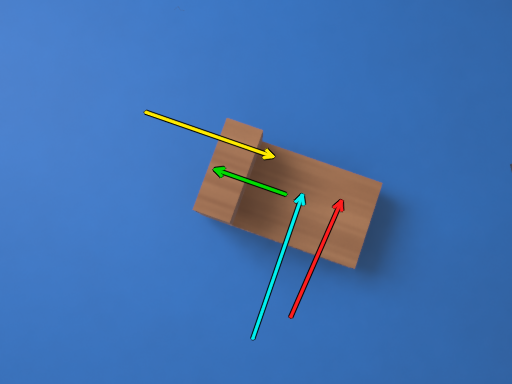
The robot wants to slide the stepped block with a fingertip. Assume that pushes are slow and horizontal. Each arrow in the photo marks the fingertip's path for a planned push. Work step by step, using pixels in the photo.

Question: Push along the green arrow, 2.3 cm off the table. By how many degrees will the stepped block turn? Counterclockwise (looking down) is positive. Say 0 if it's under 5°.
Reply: Center of mass: [278, 194]
Path: [285, 194] to [215, 169]
The line of the push goes through the center of mass.
That leaves almost no lever to turn it.
Answer: 0
